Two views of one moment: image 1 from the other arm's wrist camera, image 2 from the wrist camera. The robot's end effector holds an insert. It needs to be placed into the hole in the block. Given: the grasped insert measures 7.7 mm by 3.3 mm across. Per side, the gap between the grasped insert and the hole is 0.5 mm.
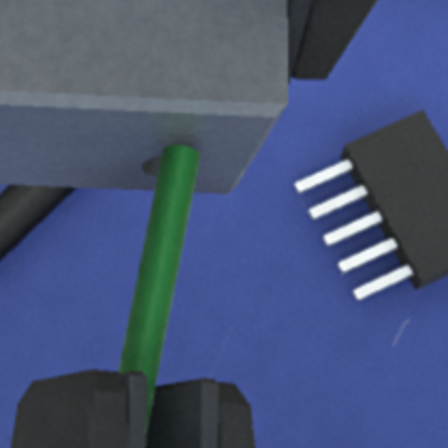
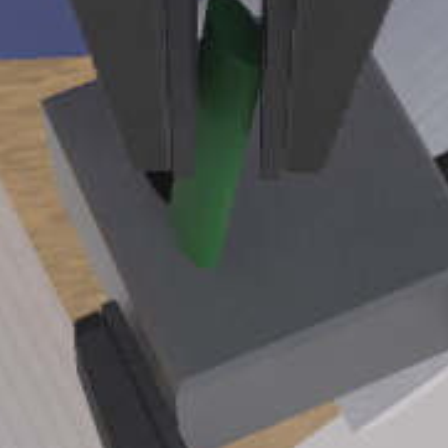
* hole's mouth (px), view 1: (166, 166)
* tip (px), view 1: (181, 154)
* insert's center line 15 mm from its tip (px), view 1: (146, 327)
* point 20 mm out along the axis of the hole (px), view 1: (161, 392)
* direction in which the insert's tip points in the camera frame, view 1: [0.21, -0.95, 0.25]
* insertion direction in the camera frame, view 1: [0.04, -0.95, 0.30]
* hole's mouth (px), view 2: (168, 166)
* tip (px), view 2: (193, 234)
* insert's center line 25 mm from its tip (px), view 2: (231, 55)
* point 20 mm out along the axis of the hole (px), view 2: (160, 48)
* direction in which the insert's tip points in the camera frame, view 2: [-0.10, 0.60, 0.79]
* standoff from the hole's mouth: 0.5 mm
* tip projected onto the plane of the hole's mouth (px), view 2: (194, 236)
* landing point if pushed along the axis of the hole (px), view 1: (181, 148)
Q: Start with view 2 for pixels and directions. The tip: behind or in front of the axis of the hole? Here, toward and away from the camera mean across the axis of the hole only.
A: in front
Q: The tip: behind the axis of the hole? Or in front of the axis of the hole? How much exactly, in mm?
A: in front, 6.9 mm
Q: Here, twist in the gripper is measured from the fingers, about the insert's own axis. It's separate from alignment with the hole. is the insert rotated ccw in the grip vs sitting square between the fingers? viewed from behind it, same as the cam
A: yes
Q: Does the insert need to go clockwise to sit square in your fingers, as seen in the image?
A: Yes
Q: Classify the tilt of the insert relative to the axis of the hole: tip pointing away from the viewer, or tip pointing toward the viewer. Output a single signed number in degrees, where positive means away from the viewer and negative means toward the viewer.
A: -7
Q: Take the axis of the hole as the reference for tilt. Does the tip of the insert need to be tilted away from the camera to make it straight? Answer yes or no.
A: yes
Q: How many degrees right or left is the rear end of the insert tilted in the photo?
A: 8° right.
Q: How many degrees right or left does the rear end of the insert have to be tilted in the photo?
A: 8° left.
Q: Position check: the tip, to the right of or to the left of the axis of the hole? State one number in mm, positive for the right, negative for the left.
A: 1.9
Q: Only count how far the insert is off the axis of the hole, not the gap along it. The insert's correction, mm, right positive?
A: -1.9 mm
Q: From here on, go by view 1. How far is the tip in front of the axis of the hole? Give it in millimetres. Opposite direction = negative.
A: 7.0
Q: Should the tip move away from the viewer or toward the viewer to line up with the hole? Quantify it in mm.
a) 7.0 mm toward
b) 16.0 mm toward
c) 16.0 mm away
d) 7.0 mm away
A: d
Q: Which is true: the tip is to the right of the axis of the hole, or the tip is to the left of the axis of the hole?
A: right
